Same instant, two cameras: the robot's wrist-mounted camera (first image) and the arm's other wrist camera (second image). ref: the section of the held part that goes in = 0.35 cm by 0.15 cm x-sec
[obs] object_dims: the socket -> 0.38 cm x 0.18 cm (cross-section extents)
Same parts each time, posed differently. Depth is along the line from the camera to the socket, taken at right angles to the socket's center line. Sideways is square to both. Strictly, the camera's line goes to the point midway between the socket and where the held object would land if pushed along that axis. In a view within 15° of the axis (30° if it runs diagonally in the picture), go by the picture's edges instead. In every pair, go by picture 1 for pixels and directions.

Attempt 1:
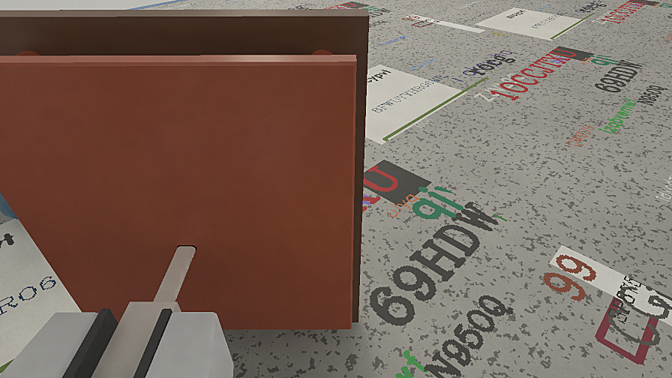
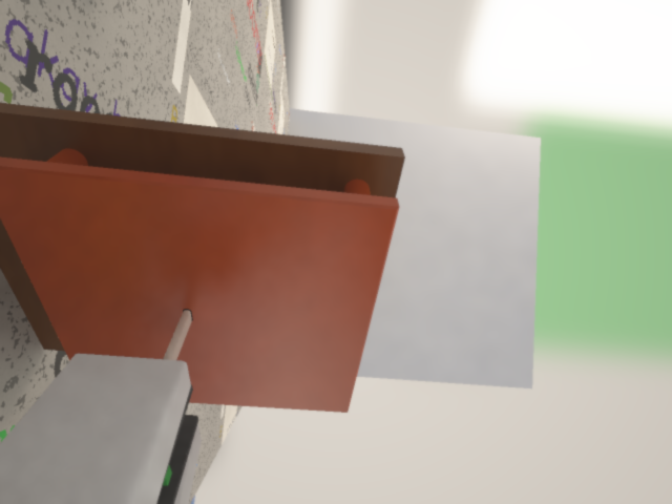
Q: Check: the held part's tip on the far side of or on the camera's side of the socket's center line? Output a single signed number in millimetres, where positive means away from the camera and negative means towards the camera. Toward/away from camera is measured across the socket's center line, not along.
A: 0
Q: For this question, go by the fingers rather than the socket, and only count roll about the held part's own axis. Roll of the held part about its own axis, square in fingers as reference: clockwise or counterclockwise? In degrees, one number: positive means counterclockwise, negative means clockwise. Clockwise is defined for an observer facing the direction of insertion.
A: 0
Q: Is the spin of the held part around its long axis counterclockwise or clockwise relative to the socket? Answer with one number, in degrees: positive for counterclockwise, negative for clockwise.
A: 0
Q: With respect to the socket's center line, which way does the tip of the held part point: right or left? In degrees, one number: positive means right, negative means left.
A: 0
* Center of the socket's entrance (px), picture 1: (186, 248)
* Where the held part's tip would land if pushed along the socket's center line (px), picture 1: (186, 248)

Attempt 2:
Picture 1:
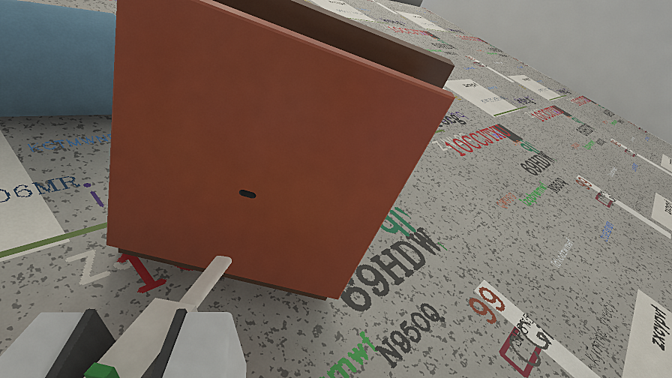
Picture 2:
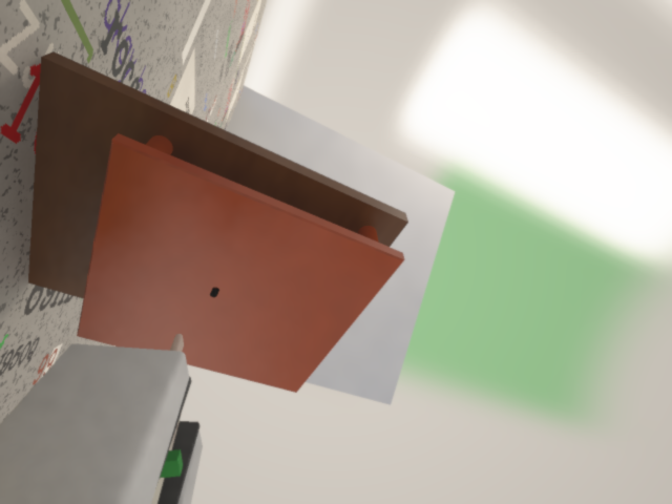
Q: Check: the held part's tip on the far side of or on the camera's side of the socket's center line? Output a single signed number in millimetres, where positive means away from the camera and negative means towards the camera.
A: +4
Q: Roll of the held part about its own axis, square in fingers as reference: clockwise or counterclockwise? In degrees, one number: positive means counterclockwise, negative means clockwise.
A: +2
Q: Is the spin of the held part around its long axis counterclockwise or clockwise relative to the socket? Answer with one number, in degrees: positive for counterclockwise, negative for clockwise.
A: +24
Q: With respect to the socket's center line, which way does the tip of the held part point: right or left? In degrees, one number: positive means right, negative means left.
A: +16
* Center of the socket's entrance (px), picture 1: (247, 194)
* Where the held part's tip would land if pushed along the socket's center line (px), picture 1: (240, 206)

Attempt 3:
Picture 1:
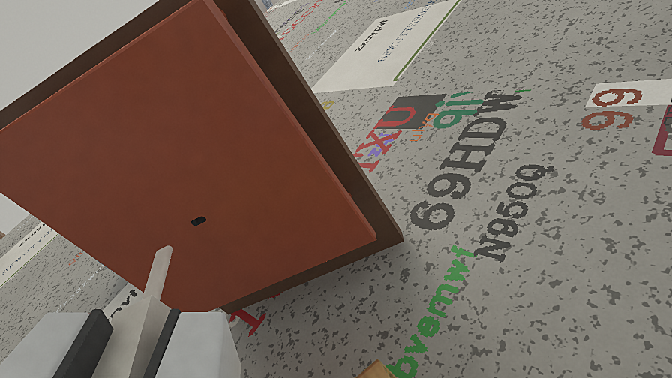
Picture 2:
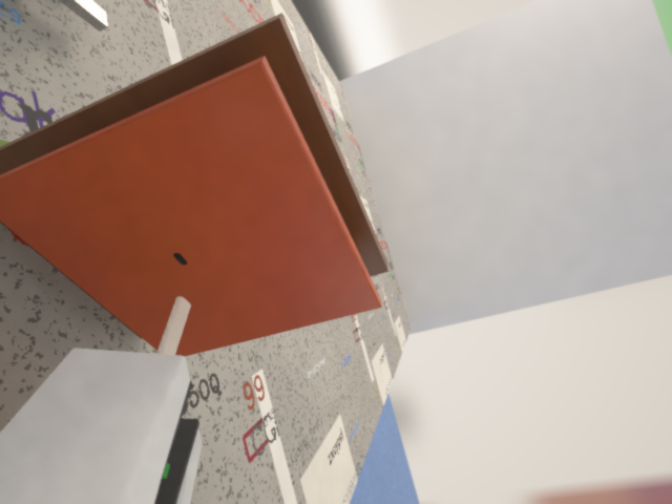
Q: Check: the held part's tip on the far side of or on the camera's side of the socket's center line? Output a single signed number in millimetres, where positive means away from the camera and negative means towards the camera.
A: -3
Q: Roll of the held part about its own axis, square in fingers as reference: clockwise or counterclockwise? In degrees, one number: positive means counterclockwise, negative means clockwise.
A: +26
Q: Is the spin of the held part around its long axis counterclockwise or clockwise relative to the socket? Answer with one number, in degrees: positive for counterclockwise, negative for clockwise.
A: -2
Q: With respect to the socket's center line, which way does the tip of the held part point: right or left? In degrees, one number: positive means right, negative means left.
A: -5
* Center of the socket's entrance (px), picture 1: (198, 221)
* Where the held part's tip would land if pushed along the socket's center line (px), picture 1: (182, 204)

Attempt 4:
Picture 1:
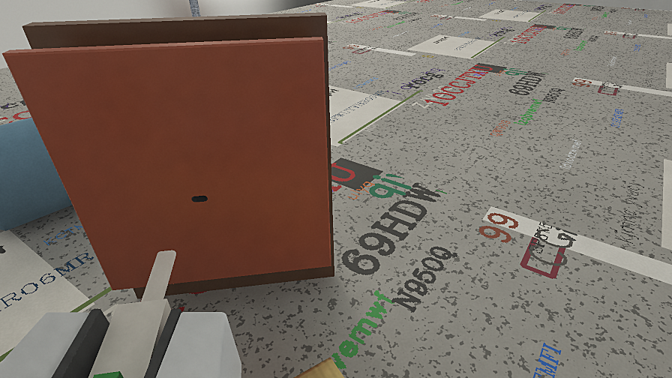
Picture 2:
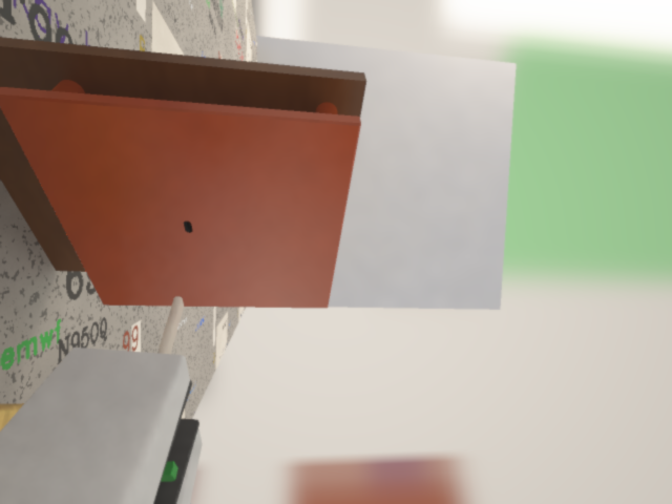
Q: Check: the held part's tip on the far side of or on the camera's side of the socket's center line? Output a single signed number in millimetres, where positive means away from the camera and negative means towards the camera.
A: -2
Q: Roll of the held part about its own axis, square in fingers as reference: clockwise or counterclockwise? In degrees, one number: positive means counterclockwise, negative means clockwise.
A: 0
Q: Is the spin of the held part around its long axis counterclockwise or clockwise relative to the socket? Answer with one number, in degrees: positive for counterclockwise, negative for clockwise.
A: 0
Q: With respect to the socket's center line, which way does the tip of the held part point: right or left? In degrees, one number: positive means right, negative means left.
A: -1
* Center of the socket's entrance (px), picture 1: (199, 198)
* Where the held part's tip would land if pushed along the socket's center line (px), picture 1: (188, 189)
